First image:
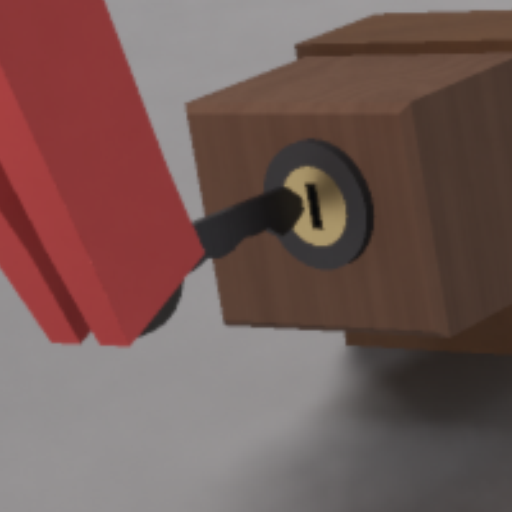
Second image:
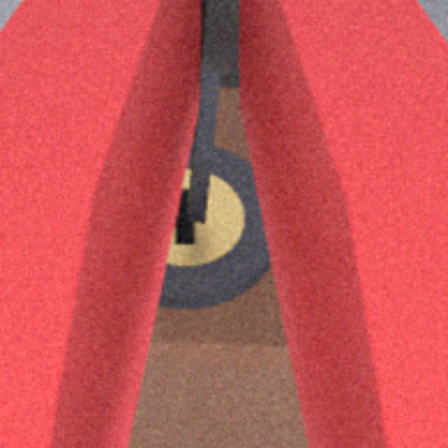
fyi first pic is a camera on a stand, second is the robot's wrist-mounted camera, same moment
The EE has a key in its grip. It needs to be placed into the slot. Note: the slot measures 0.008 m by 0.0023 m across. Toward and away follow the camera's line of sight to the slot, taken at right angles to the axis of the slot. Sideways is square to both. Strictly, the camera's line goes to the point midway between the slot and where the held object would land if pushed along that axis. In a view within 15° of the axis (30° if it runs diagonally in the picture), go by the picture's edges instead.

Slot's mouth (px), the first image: (314, 206)
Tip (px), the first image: (299, 204)
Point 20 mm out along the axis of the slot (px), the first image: (233, 242)
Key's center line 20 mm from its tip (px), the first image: (214, 238)
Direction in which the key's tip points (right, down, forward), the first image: [0.59, -0.18, 0.79]
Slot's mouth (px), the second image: (185, 216)
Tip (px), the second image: (196, 211)
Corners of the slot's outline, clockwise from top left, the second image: (175, 187), (195, 188), (194, 245), (174, 244)
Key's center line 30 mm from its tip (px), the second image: (213, 29)
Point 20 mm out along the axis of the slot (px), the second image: (189, 98)
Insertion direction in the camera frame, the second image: [-0.01, 0.79, 0.61]
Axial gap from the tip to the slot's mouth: 2.1 mm
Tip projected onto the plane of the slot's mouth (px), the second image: (195, 223)
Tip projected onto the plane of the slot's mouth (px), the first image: (307, 200)

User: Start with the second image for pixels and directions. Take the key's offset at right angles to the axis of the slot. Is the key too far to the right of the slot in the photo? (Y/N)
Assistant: Y

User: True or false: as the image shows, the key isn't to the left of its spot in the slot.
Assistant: True

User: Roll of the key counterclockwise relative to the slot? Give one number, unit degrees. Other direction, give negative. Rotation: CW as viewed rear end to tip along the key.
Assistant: 0

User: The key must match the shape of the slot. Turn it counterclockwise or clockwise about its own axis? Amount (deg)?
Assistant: 0°

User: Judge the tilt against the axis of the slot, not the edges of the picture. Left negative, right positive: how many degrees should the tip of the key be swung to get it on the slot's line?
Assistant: 2°

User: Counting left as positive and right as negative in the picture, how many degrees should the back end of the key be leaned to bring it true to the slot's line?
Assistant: 2°

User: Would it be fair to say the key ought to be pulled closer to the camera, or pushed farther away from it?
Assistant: pushed

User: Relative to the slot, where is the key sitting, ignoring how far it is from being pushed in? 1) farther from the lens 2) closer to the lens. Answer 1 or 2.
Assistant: 2
